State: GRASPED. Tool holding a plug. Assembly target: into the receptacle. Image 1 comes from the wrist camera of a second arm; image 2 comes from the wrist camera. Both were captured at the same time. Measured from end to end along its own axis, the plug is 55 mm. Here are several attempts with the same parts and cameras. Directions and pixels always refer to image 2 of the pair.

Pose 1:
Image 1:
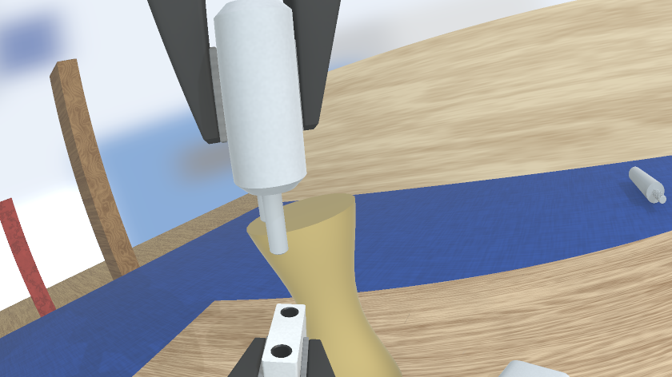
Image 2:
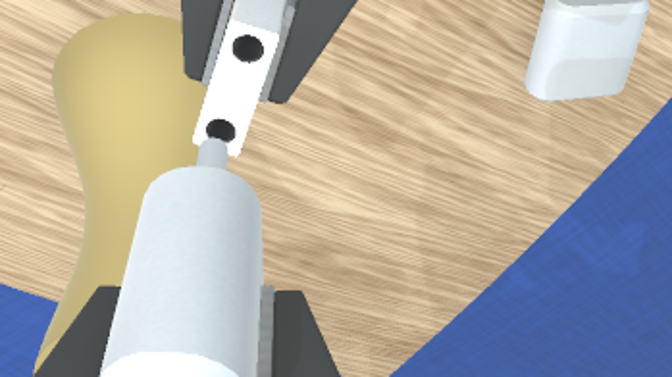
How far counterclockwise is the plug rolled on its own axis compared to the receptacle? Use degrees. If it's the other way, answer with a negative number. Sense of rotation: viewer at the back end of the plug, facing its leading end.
17
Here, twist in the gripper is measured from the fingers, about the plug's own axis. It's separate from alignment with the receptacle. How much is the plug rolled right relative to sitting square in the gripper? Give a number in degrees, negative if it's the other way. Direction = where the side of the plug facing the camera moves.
0
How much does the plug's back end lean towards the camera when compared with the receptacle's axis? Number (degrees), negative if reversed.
5
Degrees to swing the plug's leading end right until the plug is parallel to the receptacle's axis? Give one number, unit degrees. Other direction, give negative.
4
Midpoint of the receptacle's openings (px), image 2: (233, 91)

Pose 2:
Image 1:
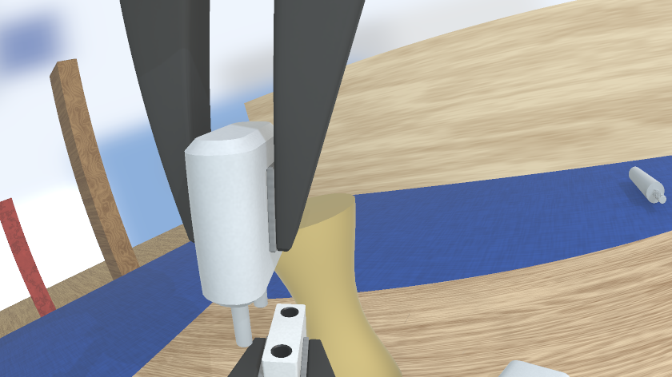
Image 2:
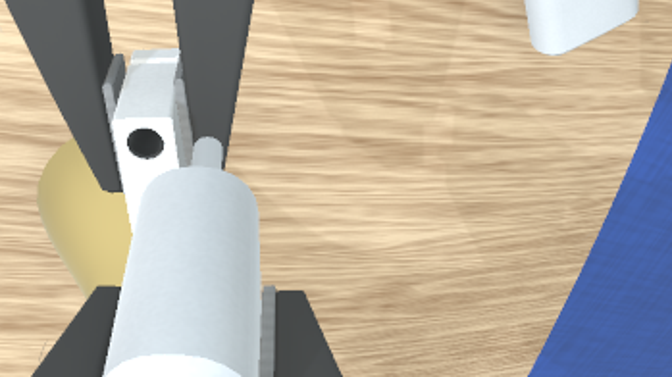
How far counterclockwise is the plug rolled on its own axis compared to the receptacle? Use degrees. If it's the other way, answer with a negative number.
-3
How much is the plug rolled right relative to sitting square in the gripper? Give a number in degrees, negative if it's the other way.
0
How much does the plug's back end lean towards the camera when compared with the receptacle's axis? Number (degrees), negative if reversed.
1
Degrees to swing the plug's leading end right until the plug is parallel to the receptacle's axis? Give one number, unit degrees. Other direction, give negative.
0
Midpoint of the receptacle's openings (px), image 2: (153, 193)

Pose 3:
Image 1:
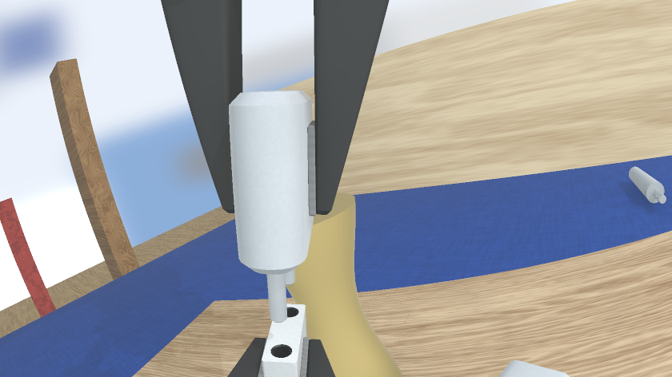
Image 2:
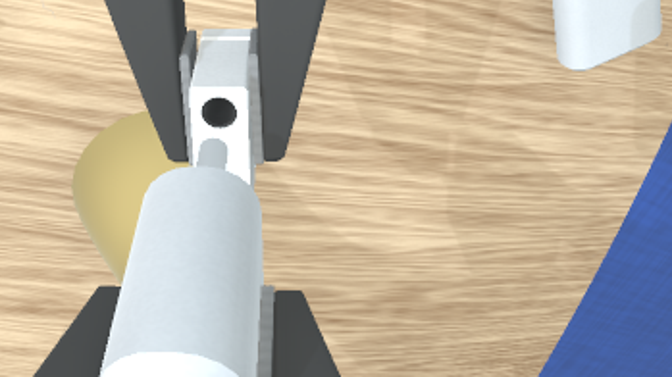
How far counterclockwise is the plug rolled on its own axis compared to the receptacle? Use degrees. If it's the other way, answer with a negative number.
0
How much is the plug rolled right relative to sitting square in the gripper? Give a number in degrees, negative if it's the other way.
0
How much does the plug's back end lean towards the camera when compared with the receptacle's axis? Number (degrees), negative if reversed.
0
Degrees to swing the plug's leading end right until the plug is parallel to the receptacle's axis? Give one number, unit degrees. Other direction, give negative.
0
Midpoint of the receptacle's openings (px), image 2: (221, 162)
